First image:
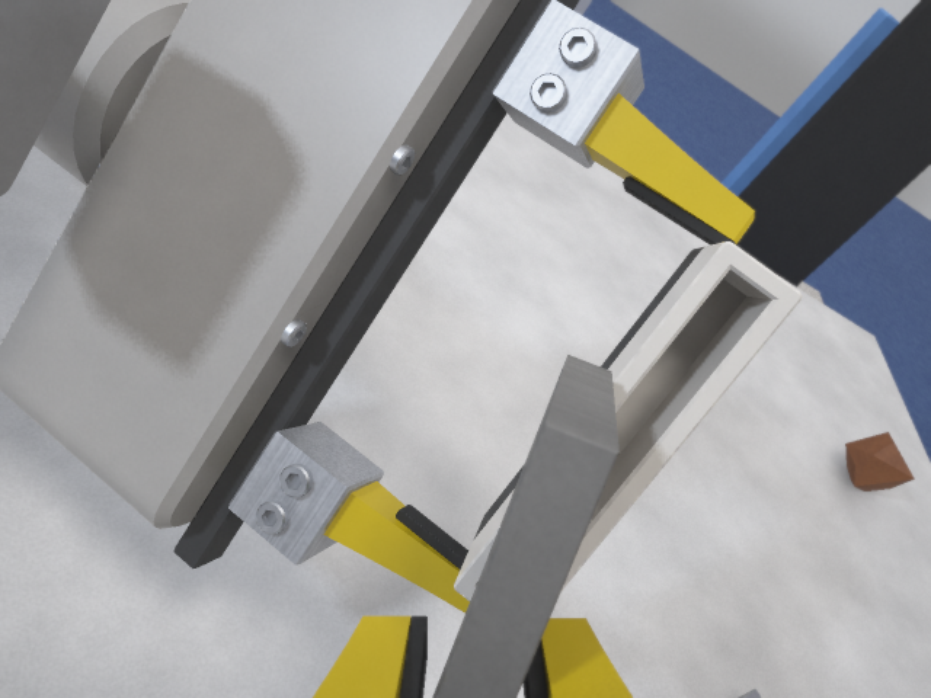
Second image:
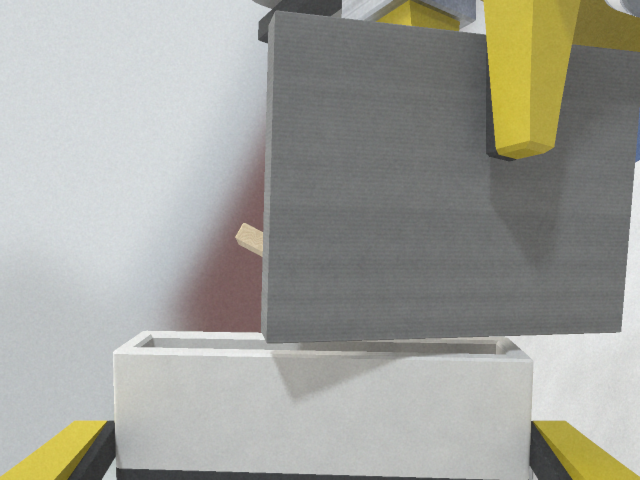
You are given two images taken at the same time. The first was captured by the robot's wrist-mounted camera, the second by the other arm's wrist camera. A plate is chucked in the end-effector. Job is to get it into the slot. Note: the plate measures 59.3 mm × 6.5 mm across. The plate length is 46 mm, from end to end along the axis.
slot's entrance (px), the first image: x=618, y=449
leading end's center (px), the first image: x=515, y=548
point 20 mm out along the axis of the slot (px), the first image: x=625, y=486
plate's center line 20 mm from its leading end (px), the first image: x=497, y=608
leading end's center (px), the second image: x=448, y=332
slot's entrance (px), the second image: x=321, y=343
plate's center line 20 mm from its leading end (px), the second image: x=455, y=207
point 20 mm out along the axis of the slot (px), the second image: x=322, y=224
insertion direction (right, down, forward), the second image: [-0.01, 1.00, 0.09]
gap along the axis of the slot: 3.1 mm
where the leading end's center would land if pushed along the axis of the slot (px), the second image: x=448, y=351
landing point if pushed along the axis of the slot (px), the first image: x=517, y=540
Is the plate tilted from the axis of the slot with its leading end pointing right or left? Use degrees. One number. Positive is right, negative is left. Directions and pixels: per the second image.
-2
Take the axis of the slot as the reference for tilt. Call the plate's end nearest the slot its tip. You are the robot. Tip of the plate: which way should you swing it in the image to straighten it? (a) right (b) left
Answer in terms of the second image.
a
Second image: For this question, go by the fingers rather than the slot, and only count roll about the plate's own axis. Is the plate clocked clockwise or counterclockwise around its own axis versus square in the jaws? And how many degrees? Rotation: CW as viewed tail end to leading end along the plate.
clockwise, 20°
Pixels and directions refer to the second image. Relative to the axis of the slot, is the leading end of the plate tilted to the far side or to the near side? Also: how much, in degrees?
0°
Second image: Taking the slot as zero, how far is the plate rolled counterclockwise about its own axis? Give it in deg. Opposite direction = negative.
16
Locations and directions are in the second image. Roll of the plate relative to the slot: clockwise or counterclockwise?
counterclockwise
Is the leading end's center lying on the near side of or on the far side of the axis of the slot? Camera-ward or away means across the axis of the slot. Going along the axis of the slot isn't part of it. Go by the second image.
near side
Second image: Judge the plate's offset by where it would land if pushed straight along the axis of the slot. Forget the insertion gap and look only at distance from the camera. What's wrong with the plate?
Too close to the camera.
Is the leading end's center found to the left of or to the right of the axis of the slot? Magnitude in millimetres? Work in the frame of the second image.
right, 20.7 mm
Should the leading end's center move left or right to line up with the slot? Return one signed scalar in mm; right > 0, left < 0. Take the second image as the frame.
-20.7
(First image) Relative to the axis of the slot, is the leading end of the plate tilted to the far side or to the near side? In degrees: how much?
near side, 1°
